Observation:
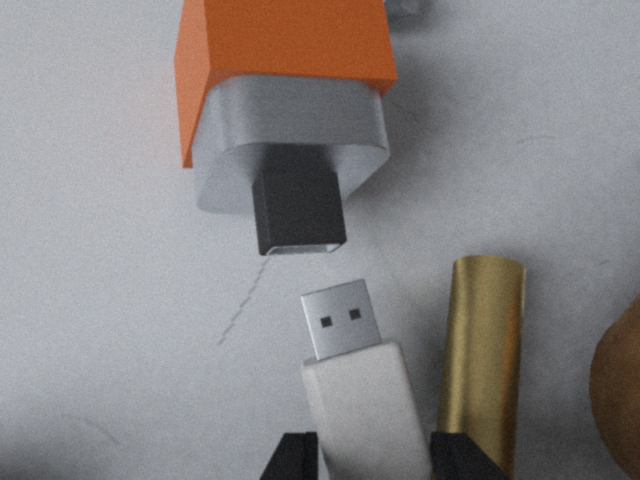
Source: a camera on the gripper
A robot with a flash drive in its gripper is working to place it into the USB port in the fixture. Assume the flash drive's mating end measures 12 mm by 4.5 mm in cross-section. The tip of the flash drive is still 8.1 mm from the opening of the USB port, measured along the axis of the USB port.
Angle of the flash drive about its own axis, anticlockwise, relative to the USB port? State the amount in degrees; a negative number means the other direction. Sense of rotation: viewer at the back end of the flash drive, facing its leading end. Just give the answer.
18
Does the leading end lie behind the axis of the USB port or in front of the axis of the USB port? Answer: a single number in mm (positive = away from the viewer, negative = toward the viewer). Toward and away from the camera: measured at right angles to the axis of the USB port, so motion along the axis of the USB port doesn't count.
-2.3
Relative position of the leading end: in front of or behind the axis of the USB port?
in front
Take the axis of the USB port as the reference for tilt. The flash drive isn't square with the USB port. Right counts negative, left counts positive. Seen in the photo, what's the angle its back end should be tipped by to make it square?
7°
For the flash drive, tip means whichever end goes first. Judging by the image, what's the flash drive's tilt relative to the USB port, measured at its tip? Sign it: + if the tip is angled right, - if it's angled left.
-7°
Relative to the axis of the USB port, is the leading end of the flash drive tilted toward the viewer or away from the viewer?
toward
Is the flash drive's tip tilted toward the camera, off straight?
Yes.
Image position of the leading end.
(331, 286)
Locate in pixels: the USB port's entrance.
(303, 249)
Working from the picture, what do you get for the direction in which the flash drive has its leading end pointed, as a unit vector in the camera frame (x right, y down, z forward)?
[-0.26, -0.96, 0.05]
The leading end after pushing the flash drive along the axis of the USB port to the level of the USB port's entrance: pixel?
(325, 243)
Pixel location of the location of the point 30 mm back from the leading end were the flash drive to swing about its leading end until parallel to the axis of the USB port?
(355, 460)
